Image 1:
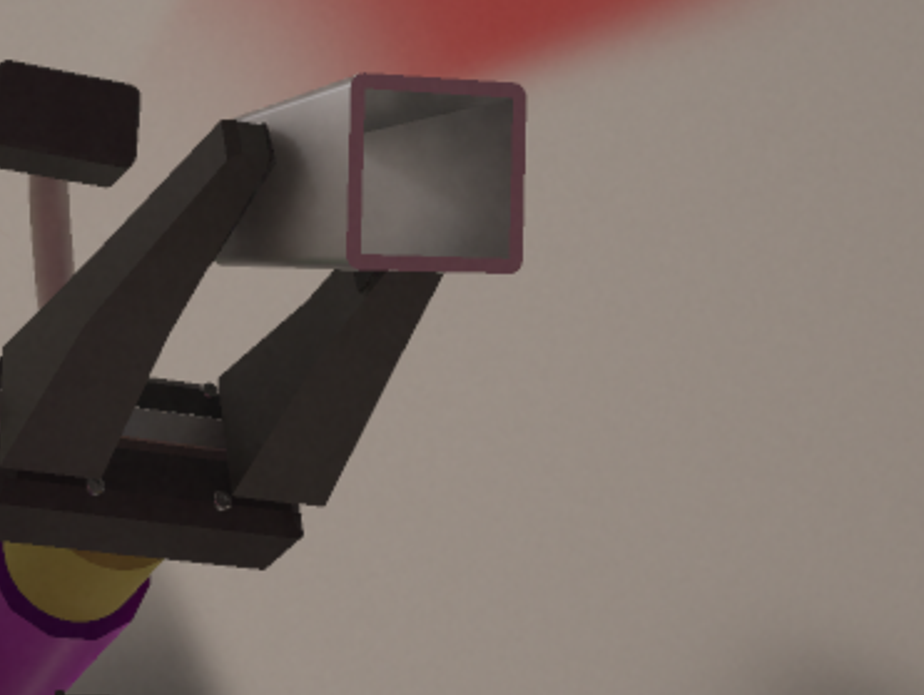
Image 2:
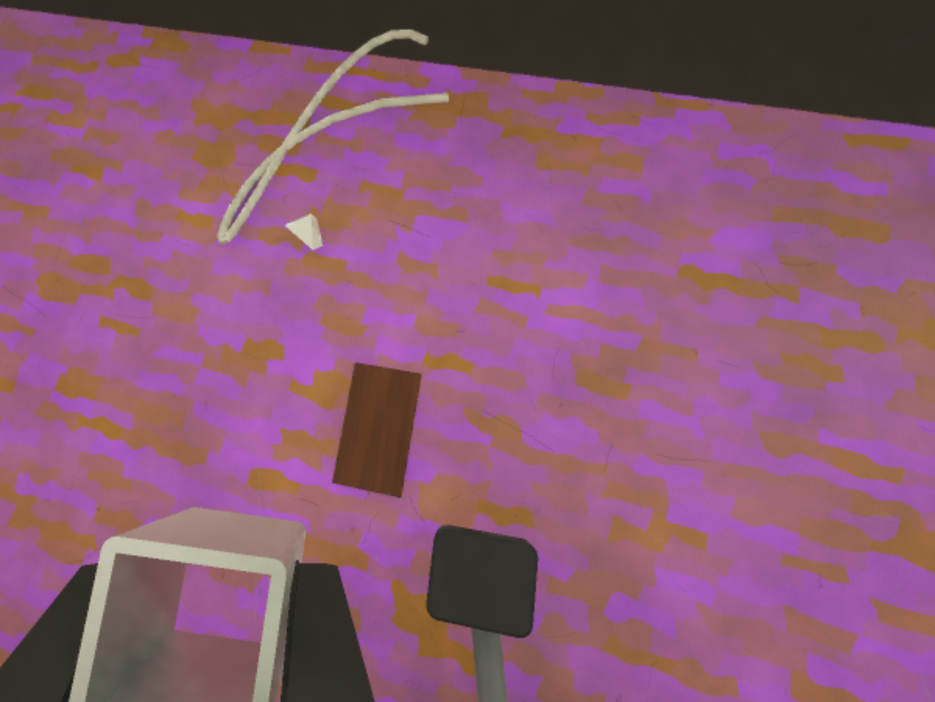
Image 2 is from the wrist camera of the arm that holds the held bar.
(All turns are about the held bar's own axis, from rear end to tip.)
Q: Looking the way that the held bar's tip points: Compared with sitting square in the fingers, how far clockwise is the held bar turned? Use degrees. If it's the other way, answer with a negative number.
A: 8

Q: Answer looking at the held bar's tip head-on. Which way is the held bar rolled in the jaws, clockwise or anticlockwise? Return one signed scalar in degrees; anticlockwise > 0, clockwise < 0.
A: 8

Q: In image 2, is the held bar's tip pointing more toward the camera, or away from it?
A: Away

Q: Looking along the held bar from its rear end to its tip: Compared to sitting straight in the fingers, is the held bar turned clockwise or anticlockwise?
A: Clockwise
